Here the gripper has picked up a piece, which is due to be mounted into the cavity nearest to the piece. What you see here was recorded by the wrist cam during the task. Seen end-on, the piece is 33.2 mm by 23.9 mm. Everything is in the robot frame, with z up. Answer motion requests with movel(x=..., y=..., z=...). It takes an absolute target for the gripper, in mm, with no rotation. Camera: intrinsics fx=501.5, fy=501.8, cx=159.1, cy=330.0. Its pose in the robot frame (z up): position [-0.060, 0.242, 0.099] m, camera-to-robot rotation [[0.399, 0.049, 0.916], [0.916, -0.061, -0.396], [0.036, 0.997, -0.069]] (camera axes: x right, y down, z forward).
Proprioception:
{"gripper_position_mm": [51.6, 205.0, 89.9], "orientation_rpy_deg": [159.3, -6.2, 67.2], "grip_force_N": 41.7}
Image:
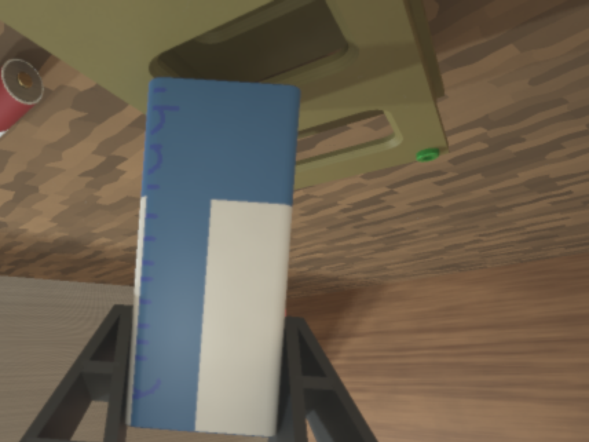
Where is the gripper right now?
[51.6, 205.0, 89.9]
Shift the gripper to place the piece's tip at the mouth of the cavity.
movel(x=44.3, y=214.5, z=86.4)
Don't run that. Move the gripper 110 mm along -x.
movel(x=-58.4, y=205.0, z=89.9)
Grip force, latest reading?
41.7 N
